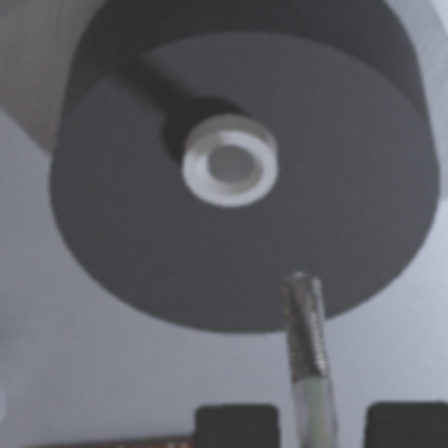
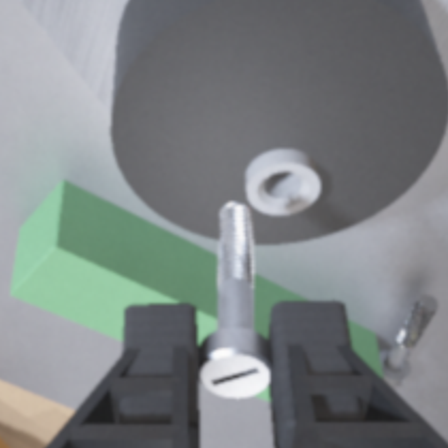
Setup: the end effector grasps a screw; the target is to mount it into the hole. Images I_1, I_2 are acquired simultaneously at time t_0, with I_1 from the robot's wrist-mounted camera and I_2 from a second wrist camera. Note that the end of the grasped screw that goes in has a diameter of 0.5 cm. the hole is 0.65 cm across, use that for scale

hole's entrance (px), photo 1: (230, 169)
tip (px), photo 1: (300, 284)
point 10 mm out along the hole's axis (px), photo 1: (229, 221)
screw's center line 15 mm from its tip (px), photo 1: (311, 382)
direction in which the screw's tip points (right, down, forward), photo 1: [-0.04, -0.82, 0.57]
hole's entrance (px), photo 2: (283, 189)
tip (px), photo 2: (236, 214)
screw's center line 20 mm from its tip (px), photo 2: (235, 312)
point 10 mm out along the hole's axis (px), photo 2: (288, 234)
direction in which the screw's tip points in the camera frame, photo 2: [0.08, -0.70, 0.71]
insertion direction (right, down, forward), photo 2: [0.02, -0.77, 0.64]
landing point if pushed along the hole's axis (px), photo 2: (232, 155)
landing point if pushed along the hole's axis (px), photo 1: (297, 215)
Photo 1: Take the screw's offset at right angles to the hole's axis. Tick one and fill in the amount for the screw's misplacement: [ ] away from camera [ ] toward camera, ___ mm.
Away from camera, 8.1 mm
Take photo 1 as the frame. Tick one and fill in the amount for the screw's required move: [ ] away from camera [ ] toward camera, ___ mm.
Toward camera, 8.1 mm
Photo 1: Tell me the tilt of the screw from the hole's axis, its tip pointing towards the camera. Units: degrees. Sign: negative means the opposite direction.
6
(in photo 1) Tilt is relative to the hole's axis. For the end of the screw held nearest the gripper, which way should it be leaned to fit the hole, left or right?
left
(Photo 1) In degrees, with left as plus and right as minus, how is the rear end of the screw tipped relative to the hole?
-3°
